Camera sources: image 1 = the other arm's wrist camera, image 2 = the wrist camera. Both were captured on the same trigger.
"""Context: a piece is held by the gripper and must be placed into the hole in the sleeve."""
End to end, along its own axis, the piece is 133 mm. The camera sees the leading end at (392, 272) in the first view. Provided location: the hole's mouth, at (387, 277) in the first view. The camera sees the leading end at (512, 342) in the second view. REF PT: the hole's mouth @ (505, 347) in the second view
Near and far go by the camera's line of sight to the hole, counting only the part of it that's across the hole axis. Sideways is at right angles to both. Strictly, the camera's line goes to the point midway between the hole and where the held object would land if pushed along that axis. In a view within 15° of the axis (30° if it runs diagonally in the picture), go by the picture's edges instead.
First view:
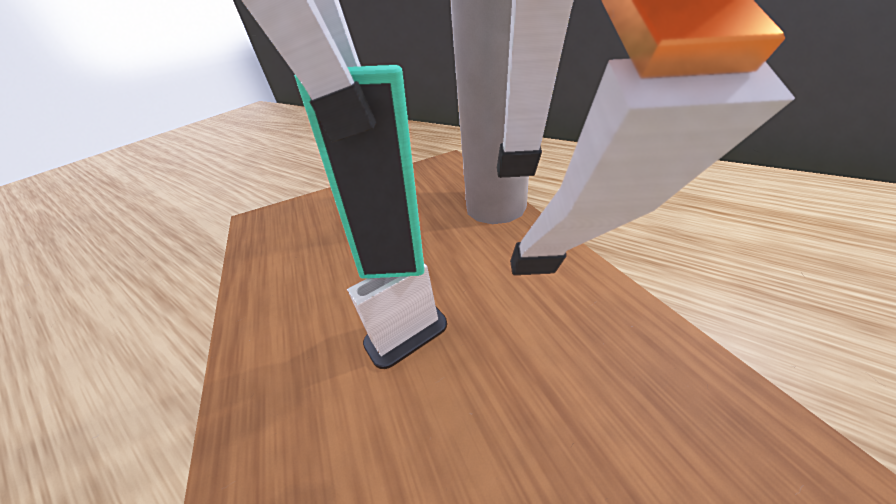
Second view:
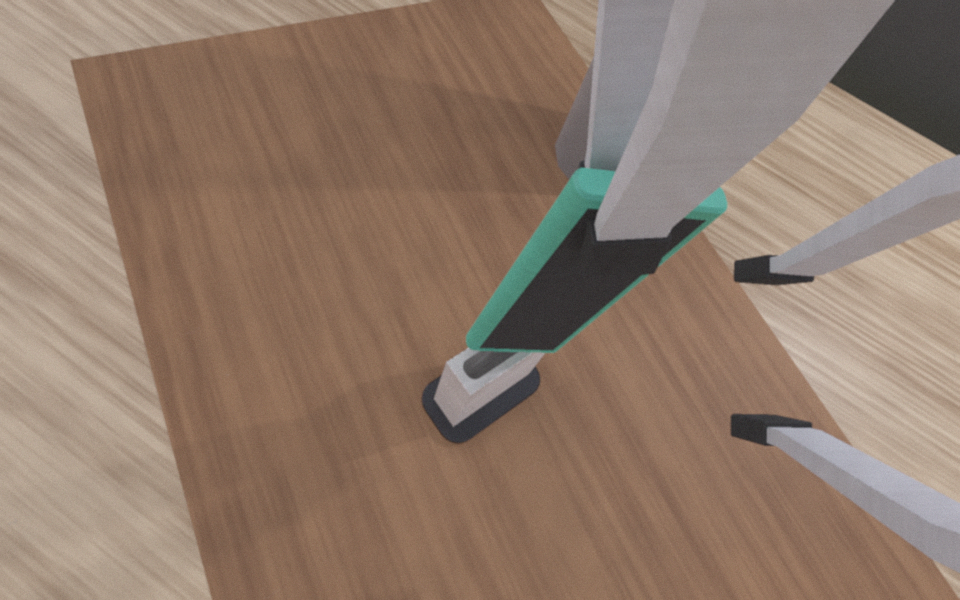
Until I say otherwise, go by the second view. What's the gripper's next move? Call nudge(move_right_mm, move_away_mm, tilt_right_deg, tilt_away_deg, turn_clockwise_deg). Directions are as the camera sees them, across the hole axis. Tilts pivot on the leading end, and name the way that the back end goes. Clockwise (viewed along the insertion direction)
nudge(-1.9, -3.6, -5, -1, -33)

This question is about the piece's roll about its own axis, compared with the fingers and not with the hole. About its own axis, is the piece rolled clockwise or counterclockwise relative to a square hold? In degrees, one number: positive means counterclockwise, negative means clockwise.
1.4

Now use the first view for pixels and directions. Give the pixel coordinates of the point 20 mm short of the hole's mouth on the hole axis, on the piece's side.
(381, 257)

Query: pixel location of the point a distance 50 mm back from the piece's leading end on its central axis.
(380, 218)

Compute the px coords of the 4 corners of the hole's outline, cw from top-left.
(354, 289), (411, 258), (419, 265), (360, 298)

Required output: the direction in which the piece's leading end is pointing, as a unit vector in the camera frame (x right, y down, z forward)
[0.03, 0.73, 0.68]

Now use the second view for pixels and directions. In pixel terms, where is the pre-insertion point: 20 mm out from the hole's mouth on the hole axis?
(514, 332)

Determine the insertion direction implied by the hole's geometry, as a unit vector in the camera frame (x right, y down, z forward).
[-0.17, 0.43, 0.89]

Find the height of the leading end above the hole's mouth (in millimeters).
2 mm

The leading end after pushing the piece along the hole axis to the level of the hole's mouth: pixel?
(511, 343)

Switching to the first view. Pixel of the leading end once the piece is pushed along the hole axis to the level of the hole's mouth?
(392, 274)

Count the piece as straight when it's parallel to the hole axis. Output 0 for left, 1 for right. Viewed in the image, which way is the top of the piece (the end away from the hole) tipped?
1

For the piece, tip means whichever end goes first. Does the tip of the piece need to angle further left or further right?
Further right

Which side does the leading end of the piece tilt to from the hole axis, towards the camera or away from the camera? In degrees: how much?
away, 3.5°
